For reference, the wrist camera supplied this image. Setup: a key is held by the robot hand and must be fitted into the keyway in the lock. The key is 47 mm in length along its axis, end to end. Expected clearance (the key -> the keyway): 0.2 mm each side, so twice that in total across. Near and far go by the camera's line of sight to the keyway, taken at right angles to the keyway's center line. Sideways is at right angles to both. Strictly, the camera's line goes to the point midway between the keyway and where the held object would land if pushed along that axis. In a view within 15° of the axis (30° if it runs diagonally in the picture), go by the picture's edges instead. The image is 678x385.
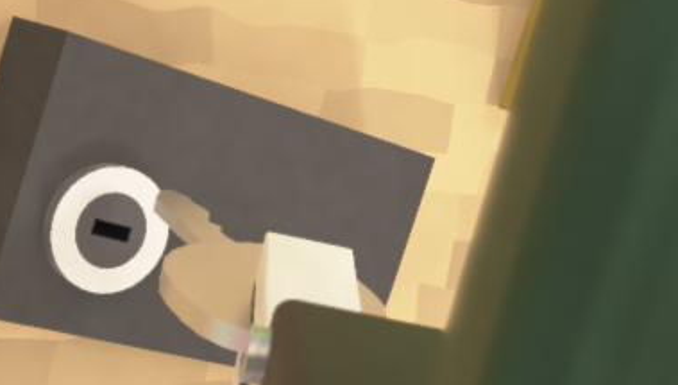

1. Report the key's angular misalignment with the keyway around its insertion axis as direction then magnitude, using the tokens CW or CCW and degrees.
CCW 13
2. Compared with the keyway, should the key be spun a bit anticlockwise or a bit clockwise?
clockwise
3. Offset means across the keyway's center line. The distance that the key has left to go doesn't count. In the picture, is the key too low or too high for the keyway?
It's too high in the picture.
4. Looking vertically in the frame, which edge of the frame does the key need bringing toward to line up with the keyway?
The bottom edge
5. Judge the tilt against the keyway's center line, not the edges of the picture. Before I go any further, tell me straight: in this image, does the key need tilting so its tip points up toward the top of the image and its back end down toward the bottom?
No
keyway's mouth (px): (111, 230)
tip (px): (165, 196)
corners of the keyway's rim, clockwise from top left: (95, 218), (131, 227), (127, 243), (90, 233)
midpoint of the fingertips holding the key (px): (291, 314)
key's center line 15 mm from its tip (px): (210, 238)
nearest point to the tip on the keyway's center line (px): (149, 250)
